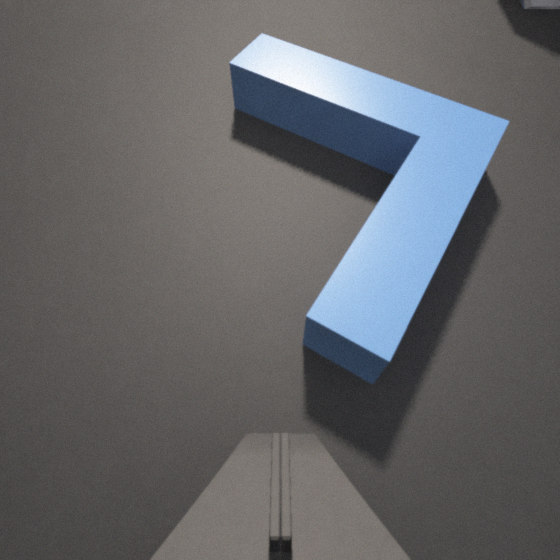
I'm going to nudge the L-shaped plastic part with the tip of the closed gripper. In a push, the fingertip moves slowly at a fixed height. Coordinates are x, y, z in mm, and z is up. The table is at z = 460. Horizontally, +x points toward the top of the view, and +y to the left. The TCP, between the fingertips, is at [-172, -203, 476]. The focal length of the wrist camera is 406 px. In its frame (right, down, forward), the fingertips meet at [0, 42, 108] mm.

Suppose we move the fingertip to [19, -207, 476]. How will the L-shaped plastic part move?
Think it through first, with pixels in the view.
The push goes from [280, 438] to [289, 31].
In the view, it goes mostly up.
The center of mass is at [372, 165]. Projected to the push's height, it's at [374, 158].
The push's line passes left of the center of mass.
Pushing up, left of the center of mass, turns it clockwise.
Answer: It slides, and turns clockwise by about 55° (seen from above).
